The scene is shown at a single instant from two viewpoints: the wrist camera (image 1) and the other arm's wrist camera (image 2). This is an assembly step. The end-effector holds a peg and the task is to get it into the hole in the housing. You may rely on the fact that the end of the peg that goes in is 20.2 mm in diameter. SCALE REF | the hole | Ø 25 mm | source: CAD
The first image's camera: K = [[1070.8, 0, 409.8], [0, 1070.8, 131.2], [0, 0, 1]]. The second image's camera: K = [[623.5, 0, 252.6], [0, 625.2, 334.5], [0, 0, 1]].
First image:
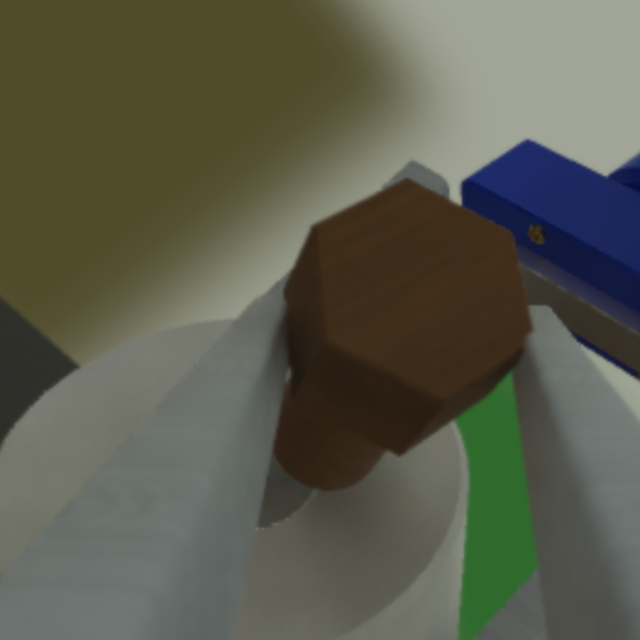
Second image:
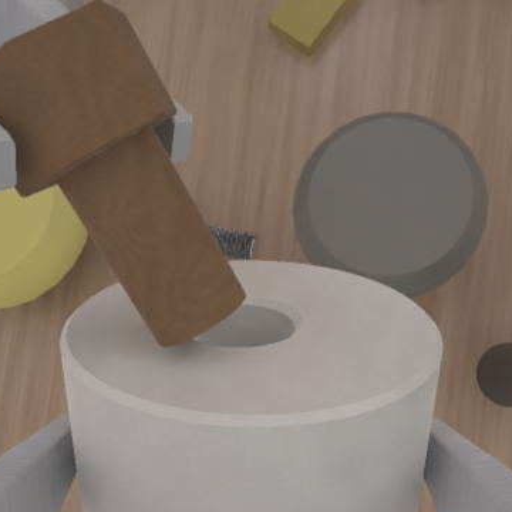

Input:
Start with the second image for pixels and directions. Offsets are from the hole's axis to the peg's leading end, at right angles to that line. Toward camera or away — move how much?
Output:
11.9 mm away from the camera.
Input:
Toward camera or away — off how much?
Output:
11.9 mm toward the camera.
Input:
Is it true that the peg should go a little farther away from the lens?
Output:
Yes
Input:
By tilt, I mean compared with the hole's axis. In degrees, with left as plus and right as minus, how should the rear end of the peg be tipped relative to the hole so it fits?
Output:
-29°
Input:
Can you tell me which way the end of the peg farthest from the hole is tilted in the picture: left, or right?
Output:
Left
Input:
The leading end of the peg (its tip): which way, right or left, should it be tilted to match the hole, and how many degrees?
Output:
Left, 29°
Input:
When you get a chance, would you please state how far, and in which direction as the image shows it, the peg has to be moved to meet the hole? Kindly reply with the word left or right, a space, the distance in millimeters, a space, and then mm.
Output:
right 7.8 mm
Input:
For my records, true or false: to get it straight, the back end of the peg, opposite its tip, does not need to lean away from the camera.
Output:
True
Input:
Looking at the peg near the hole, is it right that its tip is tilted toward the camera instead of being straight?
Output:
Yes
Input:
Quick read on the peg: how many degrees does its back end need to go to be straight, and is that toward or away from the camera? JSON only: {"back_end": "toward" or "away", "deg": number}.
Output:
{"back_end": "toward", "deg": 7}
